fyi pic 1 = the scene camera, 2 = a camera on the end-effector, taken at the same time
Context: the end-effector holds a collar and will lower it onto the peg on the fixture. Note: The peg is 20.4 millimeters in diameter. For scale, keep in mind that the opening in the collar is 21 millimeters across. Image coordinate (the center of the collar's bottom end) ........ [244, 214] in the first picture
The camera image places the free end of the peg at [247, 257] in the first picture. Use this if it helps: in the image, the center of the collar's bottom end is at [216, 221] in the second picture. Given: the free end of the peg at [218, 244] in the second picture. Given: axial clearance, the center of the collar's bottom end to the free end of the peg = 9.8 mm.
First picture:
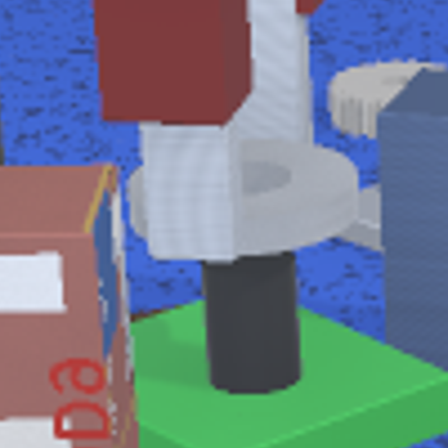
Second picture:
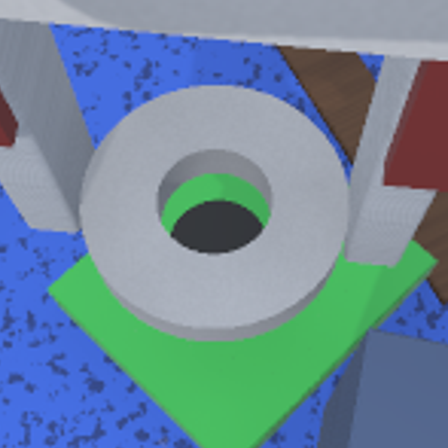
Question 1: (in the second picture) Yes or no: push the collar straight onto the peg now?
Yes. It's lined up and straight, so push it straight on.
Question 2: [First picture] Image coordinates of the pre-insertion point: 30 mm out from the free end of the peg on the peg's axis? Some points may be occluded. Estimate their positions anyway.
[239, 124]
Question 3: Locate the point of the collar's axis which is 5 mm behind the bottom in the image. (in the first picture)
[243, 192]
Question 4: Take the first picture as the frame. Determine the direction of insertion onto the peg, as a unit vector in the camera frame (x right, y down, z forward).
[0.04, 0.91, 0.42]
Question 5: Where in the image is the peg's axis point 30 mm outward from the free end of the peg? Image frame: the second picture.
[211, 164]
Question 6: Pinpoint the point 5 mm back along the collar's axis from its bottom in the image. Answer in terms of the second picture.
[215, 209]
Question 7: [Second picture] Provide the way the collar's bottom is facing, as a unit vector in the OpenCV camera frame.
[0.00, 0.26, 0.97]
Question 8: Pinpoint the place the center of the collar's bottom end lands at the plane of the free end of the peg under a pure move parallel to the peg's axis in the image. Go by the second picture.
[218, 244]
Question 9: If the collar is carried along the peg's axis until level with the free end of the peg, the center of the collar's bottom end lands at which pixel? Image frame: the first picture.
[247, 257]
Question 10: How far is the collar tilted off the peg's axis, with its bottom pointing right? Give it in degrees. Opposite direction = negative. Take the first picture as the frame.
0.0
